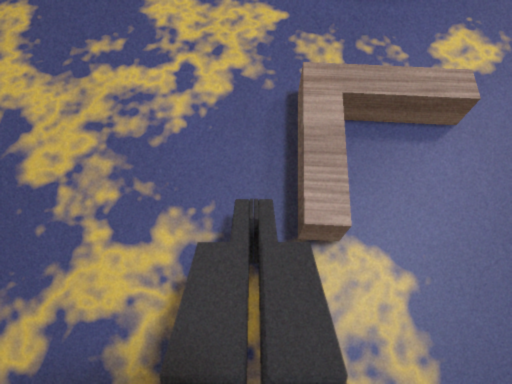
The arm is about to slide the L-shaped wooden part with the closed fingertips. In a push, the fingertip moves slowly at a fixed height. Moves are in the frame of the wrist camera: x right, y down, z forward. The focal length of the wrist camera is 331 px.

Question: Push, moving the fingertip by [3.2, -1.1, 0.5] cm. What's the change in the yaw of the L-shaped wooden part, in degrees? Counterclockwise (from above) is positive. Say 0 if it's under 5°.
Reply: 13
